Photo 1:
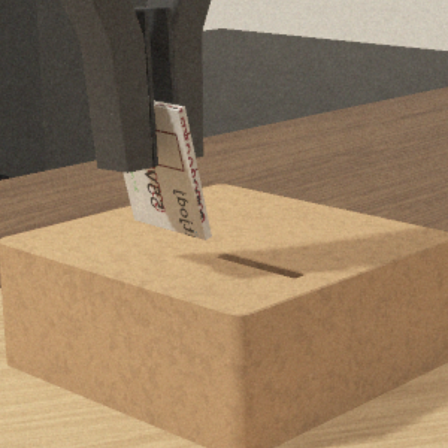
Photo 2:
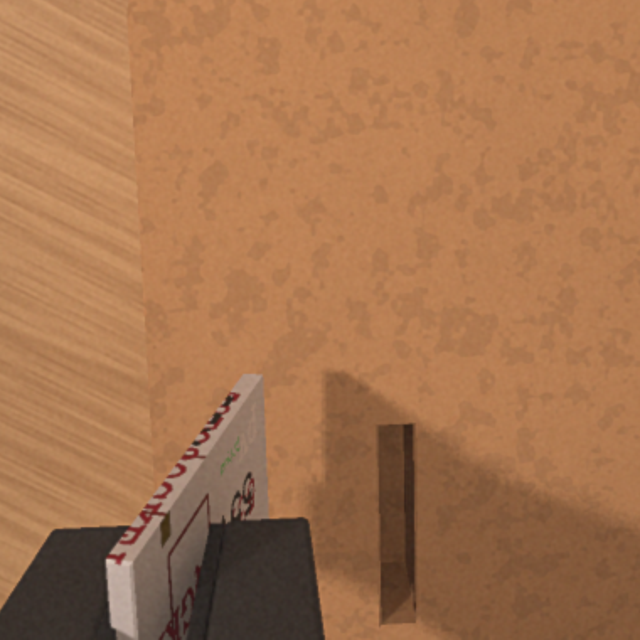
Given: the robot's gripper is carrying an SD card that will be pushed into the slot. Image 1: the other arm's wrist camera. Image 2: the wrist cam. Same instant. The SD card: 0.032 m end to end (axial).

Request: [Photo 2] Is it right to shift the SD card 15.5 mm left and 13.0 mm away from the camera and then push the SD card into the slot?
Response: Not yet. That move goes the wrong way. Tilt the SD card's tail end 14 degrees right, pivoting on its leading end. Move the SD card 15.5 mm right and 13.0 mm away from the camera. Then slide it straight in.
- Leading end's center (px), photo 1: (172, 228)
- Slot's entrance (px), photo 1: (259, 264)
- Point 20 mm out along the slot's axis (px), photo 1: (258, 182)
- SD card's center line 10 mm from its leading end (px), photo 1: (163, 190)
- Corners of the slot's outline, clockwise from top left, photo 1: (214, 256), (226, 252), (307, 273), (294, 278)
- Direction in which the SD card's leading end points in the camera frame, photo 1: [0.15, 0.88, 0.45]
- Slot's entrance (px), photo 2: (397, 527)
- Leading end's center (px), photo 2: (258, 478)
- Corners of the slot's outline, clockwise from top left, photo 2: (377, 426), (413, 424), (416, 624), (381, 626)
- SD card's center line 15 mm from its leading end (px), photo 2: (209, 565)
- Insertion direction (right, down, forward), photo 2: [-0.05, -0.15, 0.99]
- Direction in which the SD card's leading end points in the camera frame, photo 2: [0.20, -0.17, 0.96]
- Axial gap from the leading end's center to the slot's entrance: 9.9 mm
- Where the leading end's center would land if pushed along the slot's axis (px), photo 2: (263, 434)
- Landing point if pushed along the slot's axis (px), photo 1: (173, 269)
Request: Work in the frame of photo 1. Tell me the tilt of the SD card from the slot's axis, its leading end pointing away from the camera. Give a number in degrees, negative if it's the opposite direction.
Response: 11
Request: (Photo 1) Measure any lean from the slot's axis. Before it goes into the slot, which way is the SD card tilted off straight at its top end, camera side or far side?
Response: Camera side
